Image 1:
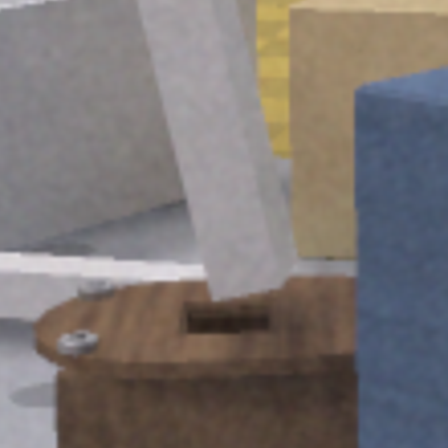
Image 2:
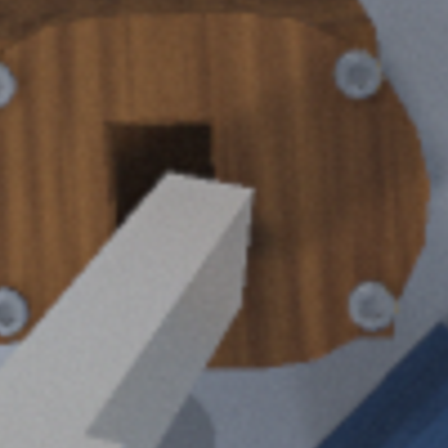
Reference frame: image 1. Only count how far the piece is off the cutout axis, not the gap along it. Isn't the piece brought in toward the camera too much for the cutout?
Yes
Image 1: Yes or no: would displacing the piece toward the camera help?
No
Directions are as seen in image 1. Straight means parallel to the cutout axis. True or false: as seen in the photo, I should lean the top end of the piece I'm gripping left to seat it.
False
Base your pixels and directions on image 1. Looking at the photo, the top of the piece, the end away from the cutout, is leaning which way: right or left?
left
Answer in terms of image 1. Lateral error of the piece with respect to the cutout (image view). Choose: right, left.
Right
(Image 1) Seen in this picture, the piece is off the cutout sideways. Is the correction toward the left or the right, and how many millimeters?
Toward the left, 3 mm
